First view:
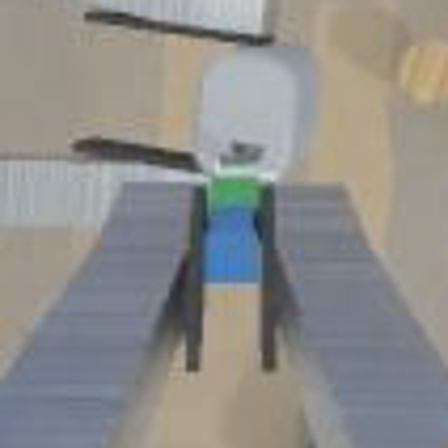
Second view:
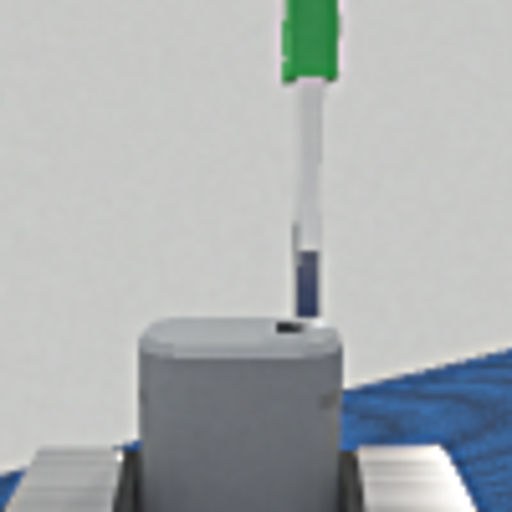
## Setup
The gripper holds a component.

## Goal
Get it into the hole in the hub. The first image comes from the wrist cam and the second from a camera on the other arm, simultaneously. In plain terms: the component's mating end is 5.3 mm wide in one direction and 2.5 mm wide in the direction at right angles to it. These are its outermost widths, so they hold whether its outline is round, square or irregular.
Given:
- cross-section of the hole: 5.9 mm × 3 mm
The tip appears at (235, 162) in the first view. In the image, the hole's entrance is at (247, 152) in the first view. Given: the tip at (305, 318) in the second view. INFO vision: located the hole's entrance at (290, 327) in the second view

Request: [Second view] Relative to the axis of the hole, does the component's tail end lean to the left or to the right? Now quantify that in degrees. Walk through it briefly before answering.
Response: Tip at (305, 318)
30 mm back along its center line: (310, 34)
If it were straight, that would be at (308, 31)
The difference has a component of 2.3 px to the right
At about 9.56 px/mm, that's 2.3 / 9.56 = 0.2 mm
Its tail end leans asin(0.2 / 30) = 0° that way
So: 0 degrees
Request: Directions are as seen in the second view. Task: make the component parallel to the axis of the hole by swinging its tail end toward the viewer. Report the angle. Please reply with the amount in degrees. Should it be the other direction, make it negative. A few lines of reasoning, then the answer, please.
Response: If it were straight, the component would be seen about 78° from end-on
It's seen about 89° from end-on
Its tail end leans 89 - 78 = 11° away from the viewer, so its tip points toward the viewer
So: 11
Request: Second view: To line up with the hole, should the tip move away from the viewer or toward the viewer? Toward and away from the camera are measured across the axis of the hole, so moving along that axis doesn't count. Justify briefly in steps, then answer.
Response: The second view: tip at (305, 318), hole at (290, 327)
The first view: tip at (235, 162), hole at (247, 152)
Let g be the gap along the axis, d the offset away from the second view's camera, and s the offset to the right in the second view
s ≈ 1.6 mm
In the second view it looks 1.0 mm out along the axis: 0.98 g + 0.21 d = 1.0
In the first view it looks 2.5 mm out along the axis: 0.23 g - 0.68 d + 0.7 s = 2.5
Solving: g = 1.4 mm, d = -1.6 mm
So: Away
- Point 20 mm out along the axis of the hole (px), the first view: (223, 170)
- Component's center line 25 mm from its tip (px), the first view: (234, 192)
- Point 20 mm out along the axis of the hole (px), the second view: (291, 141)
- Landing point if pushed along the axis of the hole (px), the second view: (305, 330)
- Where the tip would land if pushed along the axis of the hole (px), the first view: (237, 161)
